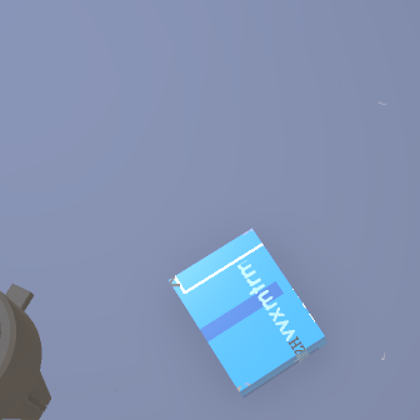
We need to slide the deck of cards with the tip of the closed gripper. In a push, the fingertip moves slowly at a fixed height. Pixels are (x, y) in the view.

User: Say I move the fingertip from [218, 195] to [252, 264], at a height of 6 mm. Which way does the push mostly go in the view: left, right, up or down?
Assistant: down

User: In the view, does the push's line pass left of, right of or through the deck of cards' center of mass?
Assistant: Right of it

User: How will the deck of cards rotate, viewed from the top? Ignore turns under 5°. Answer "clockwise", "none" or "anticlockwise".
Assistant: clockwise
